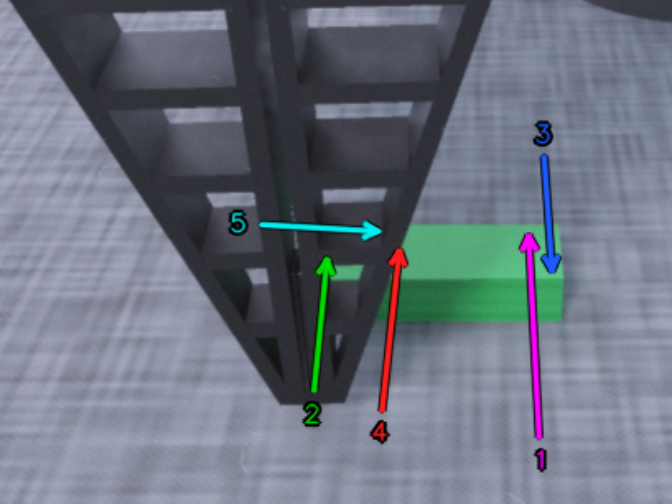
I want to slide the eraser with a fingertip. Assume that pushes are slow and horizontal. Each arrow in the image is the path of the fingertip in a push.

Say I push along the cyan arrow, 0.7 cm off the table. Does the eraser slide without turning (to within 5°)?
Yes.
